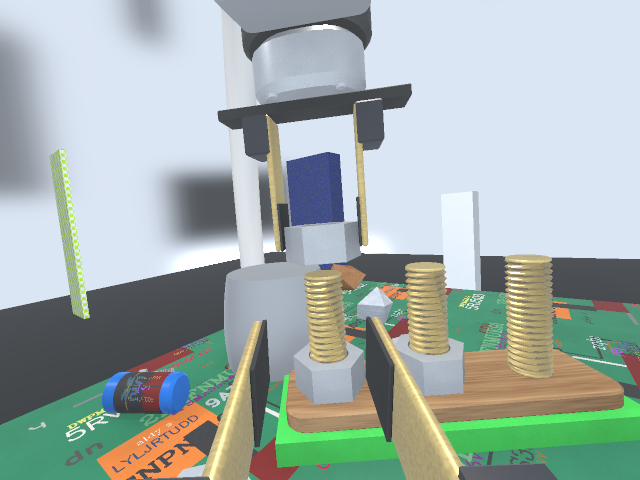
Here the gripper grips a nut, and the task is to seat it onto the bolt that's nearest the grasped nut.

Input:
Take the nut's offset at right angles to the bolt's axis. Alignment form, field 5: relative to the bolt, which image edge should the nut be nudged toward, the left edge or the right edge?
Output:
Left edge
